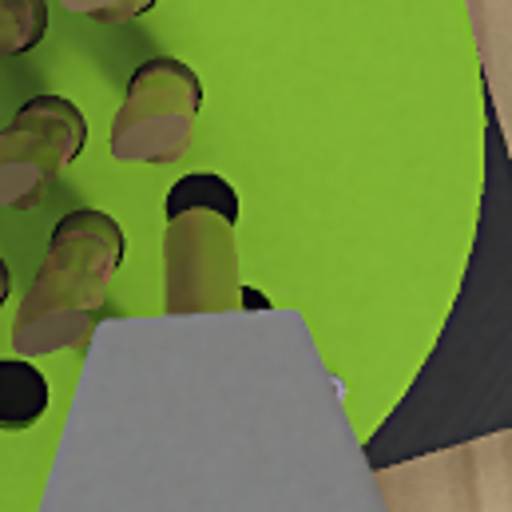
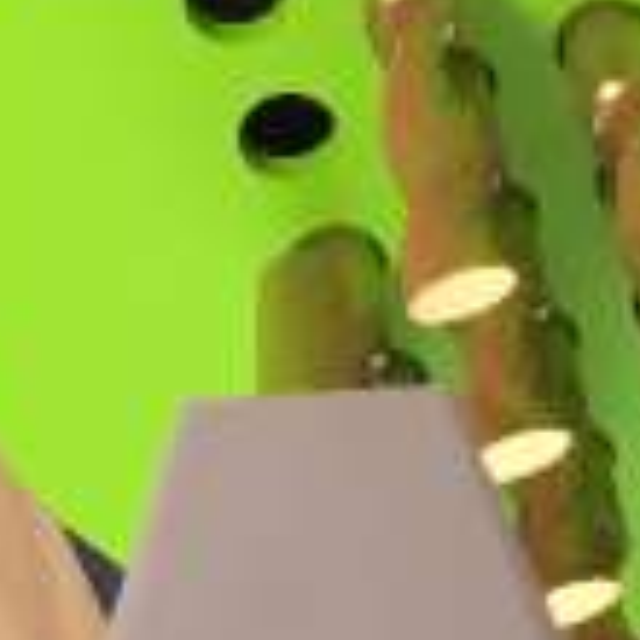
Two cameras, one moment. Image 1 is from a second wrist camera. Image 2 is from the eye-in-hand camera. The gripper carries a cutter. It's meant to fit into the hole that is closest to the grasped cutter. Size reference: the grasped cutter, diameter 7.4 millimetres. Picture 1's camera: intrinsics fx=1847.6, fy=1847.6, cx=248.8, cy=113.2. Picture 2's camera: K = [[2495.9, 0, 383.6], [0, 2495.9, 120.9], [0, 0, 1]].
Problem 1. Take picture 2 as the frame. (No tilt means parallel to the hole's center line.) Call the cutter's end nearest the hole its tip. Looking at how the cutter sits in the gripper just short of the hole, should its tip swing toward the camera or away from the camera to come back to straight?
Its tip should swing 13° toward the camera.
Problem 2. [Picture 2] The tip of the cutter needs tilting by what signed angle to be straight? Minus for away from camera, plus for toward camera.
+13°
